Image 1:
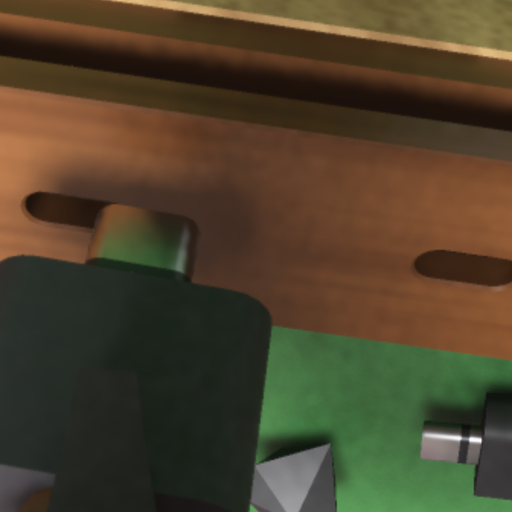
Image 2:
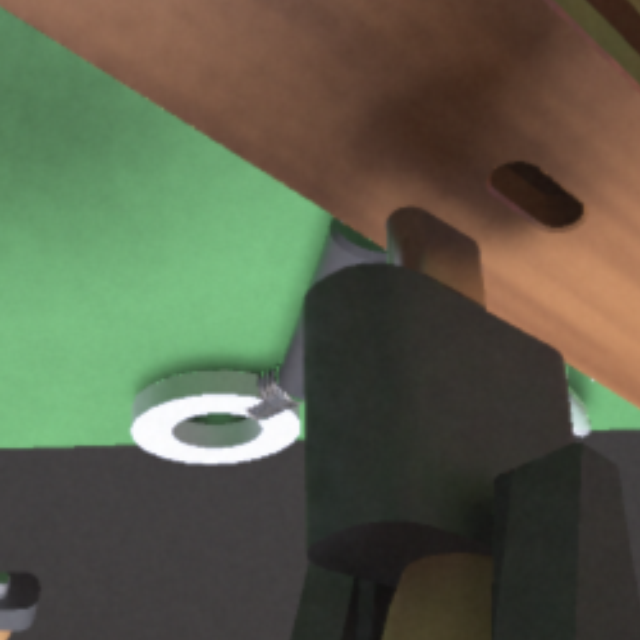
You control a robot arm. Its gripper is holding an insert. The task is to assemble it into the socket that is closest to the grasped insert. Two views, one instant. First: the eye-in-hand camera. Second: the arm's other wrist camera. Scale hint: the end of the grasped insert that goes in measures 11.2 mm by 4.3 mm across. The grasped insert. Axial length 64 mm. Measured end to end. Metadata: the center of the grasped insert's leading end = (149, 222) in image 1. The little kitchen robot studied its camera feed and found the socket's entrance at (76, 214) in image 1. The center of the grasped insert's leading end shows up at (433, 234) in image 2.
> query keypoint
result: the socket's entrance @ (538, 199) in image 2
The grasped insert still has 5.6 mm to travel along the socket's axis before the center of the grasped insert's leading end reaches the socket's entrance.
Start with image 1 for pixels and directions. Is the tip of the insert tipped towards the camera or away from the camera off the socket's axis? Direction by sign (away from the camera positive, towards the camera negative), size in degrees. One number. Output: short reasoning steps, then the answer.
Tip at (149, 222)
10 mm back along its center line: (133, 296)
If it were straight, that would be at (138, 296)
The difference has a component of 0.5 px away from the camera
At about 6.03 px/mm, that's 0.5 / 6.03 = 0.1 mm
Its back end leans asin(0.1 / 10) = 1° that way, so its tip points towards the camera
Final answer: -1

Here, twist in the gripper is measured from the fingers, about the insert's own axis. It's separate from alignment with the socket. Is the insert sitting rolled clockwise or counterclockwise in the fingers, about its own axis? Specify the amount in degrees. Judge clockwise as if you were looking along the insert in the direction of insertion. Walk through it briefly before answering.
Across its tip, its midline runs from (100, 214) to (197, 231)
Square in the fingers, that would run from (100, 214) to (197, 230)
So it's rolled about 1° clockwise
Final answer: 1 degree clockwise

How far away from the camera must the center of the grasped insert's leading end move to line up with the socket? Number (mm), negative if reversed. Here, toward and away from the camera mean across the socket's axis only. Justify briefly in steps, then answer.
Image 1: tip at (149, 222), socket at (76, 214)
Image 2: tip at (433, 234), socket at (538, 199)
Let g be the gap along the axis, d the offset away from image 1's camera, and s the offset to the right in image 1
s ≈ 8.0 mm
In image 1 it looks -0.7 mm out along the axis: 0.75 g + 0.66 d - 0.03 s = -0.7
In image 2 it looks 2.3 mm out along the axis: 0.77 g - 0.33 d - 0.54 s = 2.3
Solving: g = 5.6 mm, d = -7.0 mm
Final answer: 7.0

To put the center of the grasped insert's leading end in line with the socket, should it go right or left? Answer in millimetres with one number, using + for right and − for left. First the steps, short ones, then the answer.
Tip at (149, 222), socket at (76, 214)
Gap along the axis ≈ 5.6 mm
Pushed straight in, it lands at (154, 184)
Its miss has a component of 72.0 px right
Scale that way ≈ 8.95 px/mm
Offset = 72.0 / 8.95 = 8.0 mm
Final answer: -8.0

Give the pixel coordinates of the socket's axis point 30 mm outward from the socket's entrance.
(31, 439)

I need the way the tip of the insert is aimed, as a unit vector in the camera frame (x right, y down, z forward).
[0.16, -0.82, 0.55]

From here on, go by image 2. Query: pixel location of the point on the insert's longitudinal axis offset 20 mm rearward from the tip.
(448, 419)

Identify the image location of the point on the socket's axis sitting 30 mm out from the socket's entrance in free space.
(562, 466)

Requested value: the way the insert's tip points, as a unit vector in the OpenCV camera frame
[-0.09, -0.88, 0.46]

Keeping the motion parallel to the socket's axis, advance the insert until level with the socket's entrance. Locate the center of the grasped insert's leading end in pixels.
(432, 188)
